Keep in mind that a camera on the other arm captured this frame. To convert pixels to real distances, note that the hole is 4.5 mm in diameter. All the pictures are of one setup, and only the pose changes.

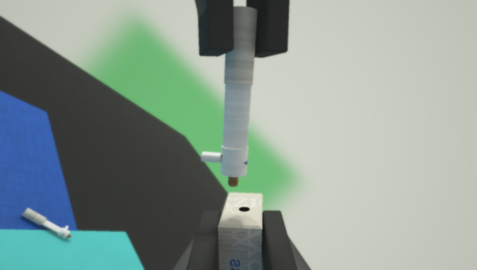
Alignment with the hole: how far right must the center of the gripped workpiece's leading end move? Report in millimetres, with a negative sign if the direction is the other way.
4.6
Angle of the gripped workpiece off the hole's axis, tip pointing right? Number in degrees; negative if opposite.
-3
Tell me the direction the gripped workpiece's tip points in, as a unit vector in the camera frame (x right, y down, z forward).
[-0.06, 0.97, 0.22]

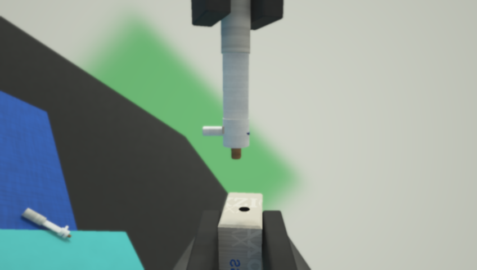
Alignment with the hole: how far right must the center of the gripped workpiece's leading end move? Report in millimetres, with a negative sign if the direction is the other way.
3.3
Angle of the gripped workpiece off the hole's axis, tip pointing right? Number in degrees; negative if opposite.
0
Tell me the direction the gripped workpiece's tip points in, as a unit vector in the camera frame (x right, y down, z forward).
[0.00, 0.98, 0.22]

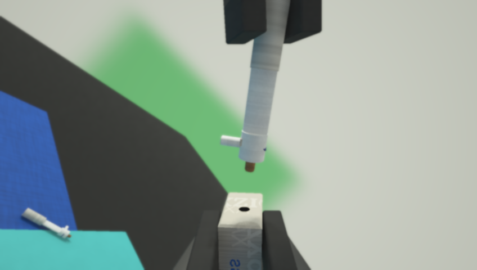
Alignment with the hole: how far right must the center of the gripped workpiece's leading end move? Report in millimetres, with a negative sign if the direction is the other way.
-1.9
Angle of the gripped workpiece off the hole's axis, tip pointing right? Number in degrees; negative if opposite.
-7
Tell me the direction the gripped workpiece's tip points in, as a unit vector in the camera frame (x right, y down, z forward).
[-0.13, 0.96, 0.27]

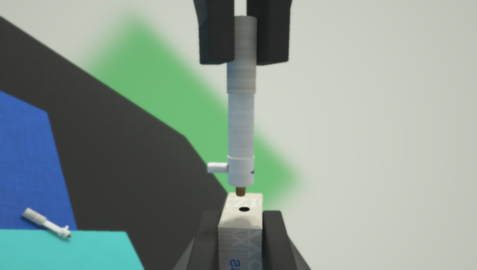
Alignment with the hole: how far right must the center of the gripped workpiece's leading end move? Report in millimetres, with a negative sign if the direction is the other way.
1.5
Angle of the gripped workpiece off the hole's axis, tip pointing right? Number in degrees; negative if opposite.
0
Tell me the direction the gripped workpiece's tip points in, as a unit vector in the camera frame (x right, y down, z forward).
[-0.01, 0.98, 0.22]

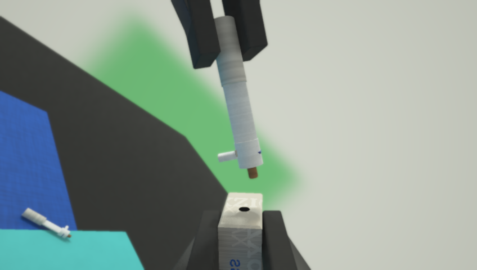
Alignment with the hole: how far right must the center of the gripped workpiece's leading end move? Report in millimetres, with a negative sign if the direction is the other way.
-3.8
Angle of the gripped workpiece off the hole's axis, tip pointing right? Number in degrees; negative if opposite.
12
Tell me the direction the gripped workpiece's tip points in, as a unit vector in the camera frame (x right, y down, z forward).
[0.21, 0.97, 0.09]

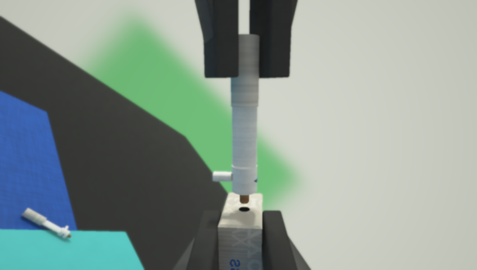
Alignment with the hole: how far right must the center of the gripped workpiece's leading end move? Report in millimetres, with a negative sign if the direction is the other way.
0.0
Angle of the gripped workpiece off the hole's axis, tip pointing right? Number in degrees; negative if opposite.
0
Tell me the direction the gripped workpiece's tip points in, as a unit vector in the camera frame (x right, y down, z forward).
[0.00, 0.98, 0.22]

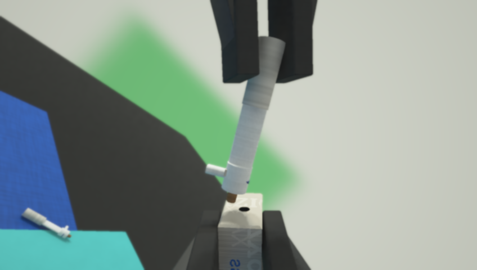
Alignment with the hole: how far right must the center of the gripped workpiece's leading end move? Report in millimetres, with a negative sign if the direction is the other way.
5.5
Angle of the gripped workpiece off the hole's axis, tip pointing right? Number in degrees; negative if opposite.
-14
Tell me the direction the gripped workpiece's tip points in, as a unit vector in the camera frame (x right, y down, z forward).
[-0.24, 0.96, 0.15]

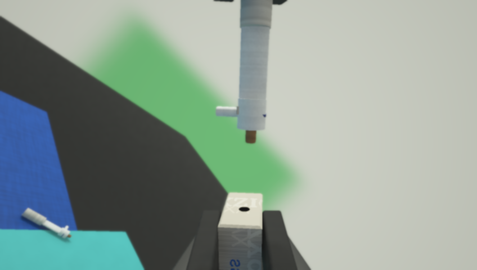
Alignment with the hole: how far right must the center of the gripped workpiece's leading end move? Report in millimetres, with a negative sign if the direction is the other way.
-2.2
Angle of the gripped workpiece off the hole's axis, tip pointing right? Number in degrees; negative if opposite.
-2
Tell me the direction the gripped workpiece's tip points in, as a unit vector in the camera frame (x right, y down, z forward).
[-0.03, 0.98, 0.20]
